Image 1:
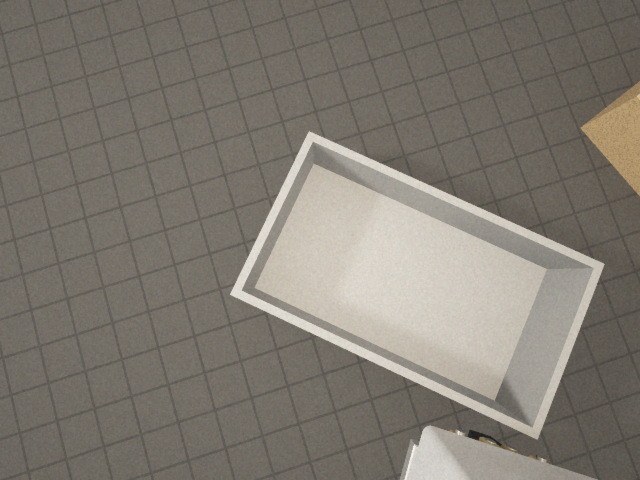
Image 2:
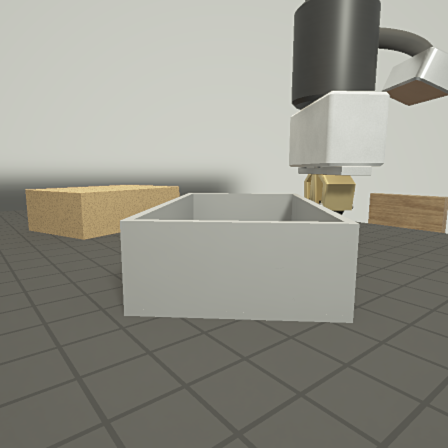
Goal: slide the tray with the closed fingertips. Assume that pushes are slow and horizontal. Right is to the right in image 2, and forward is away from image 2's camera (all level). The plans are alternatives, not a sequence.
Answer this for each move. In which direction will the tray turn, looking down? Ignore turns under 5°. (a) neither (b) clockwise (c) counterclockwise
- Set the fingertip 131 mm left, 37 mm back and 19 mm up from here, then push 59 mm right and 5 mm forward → b
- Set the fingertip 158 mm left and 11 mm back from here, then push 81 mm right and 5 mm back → b
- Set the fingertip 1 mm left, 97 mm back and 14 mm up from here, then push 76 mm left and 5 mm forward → b
